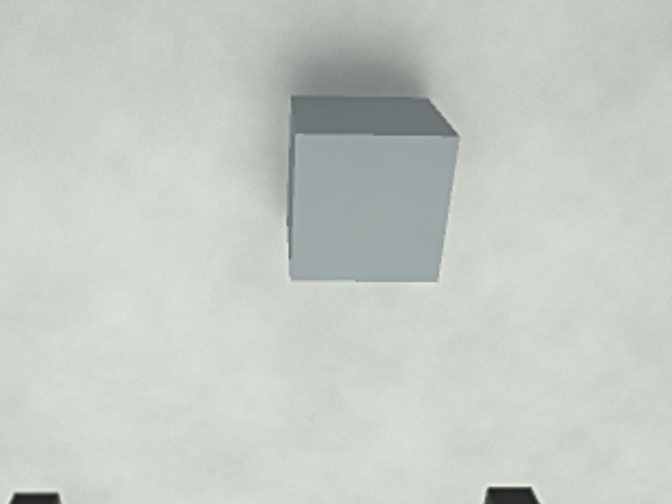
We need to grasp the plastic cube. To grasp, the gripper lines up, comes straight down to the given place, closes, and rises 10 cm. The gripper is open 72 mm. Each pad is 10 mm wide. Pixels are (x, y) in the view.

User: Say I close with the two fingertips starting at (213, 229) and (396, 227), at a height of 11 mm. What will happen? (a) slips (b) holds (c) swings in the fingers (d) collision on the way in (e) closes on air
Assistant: d
